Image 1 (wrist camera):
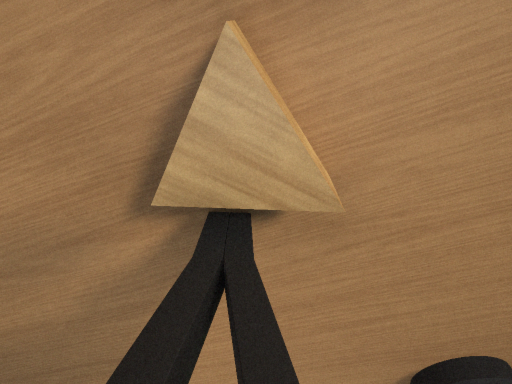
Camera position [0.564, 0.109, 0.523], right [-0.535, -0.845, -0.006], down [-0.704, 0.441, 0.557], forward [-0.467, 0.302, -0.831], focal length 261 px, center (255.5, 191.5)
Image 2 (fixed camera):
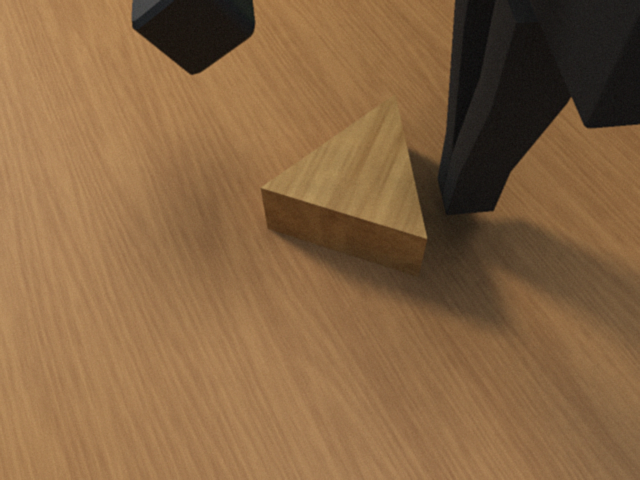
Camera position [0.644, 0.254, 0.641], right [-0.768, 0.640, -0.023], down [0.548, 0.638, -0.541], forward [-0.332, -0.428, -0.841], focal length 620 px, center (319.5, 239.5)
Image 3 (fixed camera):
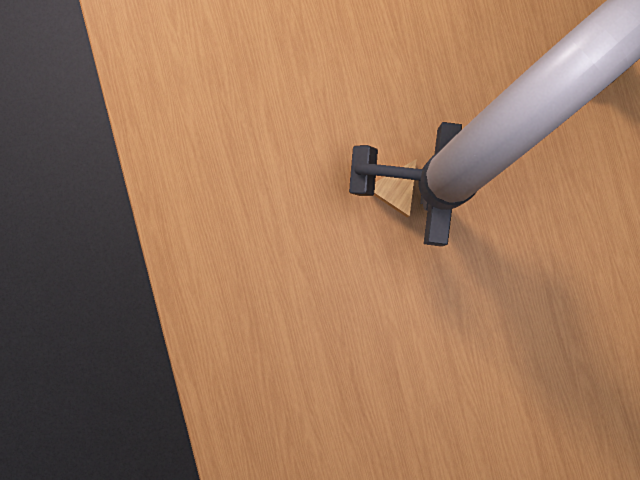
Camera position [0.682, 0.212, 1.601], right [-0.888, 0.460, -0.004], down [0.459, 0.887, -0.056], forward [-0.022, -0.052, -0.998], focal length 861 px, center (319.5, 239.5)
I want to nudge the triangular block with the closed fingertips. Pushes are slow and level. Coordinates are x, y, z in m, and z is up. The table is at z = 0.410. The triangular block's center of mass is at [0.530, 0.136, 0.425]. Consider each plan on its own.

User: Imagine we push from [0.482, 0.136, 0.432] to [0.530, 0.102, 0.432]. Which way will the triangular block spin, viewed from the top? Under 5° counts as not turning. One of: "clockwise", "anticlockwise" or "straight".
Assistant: anticlockwise

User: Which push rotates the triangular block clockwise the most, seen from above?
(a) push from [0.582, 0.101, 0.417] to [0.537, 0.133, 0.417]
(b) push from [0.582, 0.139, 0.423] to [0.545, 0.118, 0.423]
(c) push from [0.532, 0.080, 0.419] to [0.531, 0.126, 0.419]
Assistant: (b)

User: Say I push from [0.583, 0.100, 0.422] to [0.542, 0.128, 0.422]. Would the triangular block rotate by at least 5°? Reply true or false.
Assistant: true
